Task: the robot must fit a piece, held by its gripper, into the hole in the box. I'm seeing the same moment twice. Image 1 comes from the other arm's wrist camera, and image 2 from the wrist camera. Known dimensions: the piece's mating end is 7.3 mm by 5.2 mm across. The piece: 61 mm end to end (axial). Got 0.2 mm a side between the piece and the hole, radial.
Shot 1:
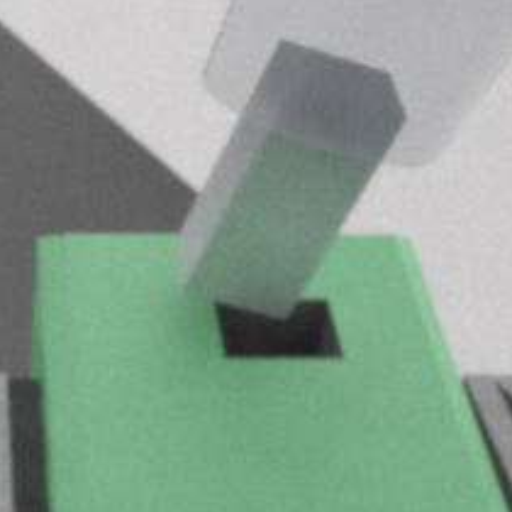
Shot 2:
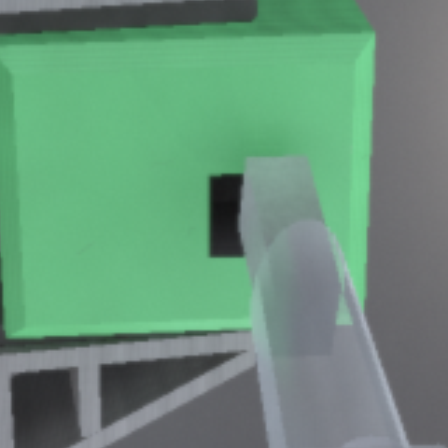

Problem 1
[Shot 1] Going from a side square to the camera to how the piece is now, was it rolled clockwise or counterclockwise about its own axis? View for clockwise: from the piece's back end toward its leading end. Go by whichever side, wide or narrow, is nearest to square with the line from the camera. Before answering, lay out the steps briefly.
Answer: Across its leading end, its midline runs from (177,267) to (279,295)
Square to the camera, that would run from (179,254) to (278,309)
So it's rolled about 24° counterclockwise
Answer: Counterclockwise

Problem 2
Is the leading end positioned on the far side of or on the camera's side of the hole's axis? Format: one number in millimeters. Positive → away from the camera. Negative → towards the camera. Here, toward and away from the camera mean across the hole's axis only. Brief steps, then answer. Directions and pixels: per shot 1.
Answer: Shot 1: leading end at (228,281), hole at (277,327)
Shot 2: leading end at (272,189), hole at (241,215)
Let g be the gap along the axis, d the offset away from shot 1's camera, and s the offset to the right in shot 1
s ≈ -3.6 mm
In shot 1 it looks 2.4 mm out along the axis: 0.74 g + 0.68 d + 0.02 s = 2.4
In shot 2 it looks 3.1 mm across the axis (right is positive): 0.87 d - 0.5 s = 3.1
Solving: g = 2.0 mm, d = 1.5 mm
Answer: +1.5

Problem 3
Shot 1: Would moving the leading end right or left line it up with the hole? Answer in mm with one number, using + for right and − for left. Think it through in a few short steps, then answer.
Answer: Leading end at (228,281), hole at (277,327)
Gap along the axis ≈ 1.9 mm
Pushed straight in, it lands at (225,302)
Its miss has a component of 55.2 px left
Scale that way ≈ 15.53 px/mm
Offset = 55.2 / 15.53 = 3.6 mm
Answer: +3.6

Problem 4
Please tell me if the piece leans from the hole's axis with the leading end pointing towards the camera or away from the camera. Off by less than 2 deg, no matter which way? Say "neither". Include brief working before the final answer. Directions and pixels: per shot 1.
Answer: If it were straight, the piece would be seen about 49° from end-on
It's seen about 57° from end-on
Its back end leans 57 - 49 = 8° away from the camera, so its leading end points towards the camera
Answer: Towards

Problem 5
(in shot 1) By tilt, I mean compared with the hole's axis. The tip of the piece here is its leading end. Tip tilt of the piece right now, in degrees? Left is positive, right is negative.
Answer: +17°
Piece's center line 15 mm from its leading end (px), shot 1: (331,97)
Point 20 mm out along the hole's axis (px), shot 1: (324,71)
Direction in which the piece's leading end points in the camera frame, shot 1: [-0.31, 0.76, 0.57]
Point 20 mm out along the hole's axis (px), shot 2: (268,313)
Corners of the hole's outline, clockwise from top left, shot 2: (208,174), (274,172), (272,255), (208,258)
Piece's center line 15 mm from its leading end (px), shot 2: (300,309)
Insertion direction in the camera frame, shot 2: [-0.04, -0.43, 0.90]
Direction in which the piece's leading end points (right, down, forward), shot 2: [-0.08, -0.68, 0.72]
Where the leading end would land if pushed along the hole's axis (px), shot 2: (269,181)

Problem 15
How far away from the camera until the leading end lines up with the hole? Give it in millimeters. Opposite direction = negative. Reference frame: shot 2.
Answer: +2.2
